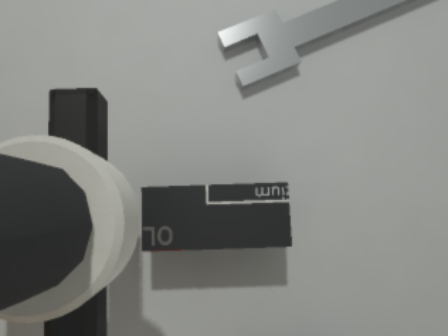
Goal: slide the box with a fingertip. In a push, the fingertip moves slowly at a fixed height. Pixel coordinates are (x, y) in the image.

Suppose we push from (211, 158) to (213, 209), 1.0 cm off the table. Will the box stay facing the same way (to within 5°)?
Yes
